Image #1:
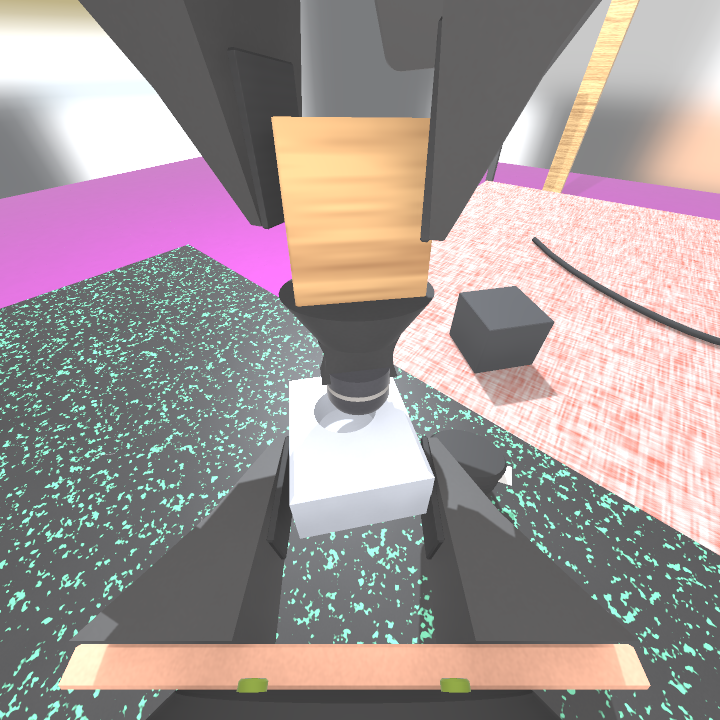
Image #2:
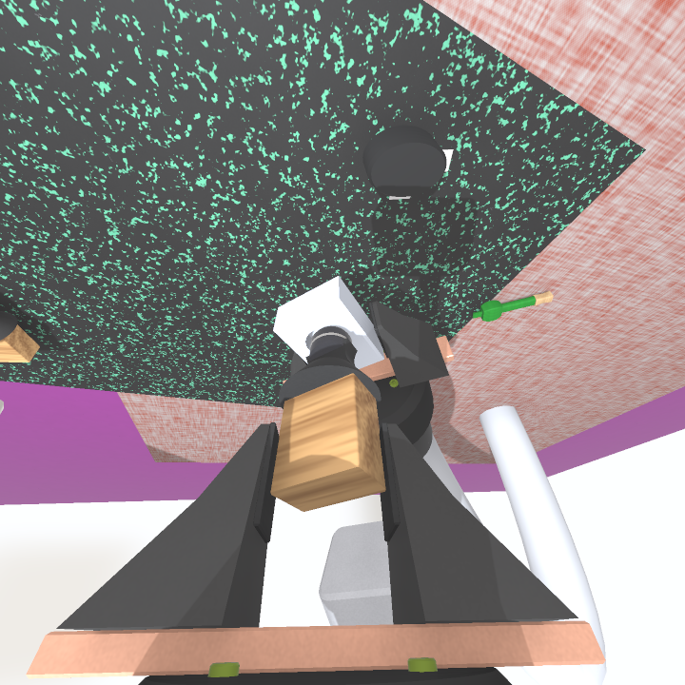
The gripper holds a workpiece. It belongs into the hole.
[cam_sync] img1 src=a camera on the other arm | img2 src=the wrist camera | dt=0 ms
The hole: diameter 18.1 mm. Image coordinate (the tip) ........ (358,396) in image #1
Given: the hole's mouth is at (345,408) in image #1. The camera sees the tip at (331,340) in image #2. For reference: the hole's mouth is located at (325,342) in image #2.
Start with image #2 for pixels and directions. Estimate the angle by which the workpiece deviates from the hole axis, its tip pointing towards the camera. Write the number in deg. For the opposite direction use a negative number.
-4

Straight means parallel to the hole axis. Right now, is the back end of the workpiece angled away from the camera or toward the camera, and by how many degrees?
Toward the camera, 4 degrees

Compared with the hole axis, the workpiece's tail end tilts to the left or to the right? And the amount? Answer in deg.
0°

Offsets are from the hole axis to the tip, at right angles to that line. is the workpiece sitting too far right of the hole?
yes

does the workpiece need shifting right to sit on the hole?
no

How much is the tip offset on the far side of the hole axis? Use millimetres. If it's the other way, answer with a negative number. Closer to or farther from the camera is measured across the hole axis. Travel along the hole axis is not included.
-3.9
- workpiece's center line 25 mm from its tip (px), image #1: (357,318)
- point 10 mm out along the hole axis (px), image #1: (343,382)
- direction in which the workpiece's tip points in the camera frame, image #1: [0.01, 0.84, 0.55]
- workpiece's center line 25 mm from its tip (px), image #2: (330,383)
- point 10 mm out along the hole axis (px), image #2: (325,359)
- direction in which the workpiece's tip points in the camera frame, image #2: [-0.01, -0.66, 0.75]
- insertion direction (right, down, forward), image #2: [-0.02, -0.71, 0.71]
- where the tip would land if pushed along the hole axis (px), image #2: (331,336)
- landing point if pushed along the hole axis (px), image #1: (358,401)
